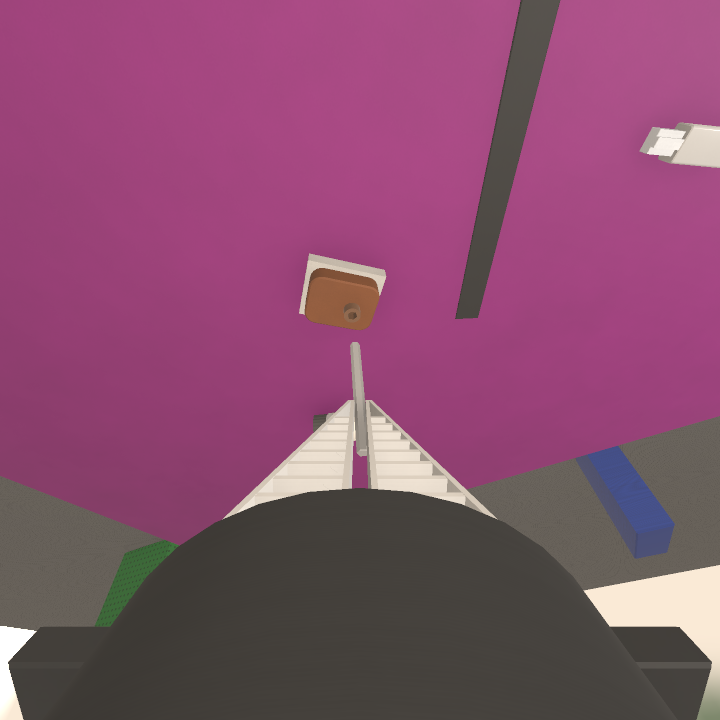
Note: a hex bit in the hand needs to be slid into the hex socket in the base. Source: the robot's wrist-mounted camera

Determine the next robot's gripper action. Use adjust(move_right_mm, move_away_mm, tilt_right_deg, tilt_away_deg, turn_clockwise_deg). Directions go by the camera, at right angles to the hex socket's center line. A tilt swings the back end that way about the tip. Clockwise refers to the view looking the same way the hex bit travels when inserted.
adjust(-0.3, 0.9, 0, 0, 15)
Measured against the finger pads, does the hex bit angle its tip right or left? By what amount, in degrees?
Left, 3°
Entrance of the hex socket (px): (352, 315)
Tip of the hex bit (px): (354, 344)
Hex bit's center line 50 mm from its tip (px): (360, 411)
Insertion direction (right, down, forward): [-0.06, -0.67, 0.74]
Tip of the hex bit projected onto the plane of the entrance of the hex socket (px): (352, 314)
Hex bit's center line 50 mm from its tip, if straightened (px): (360, 411)
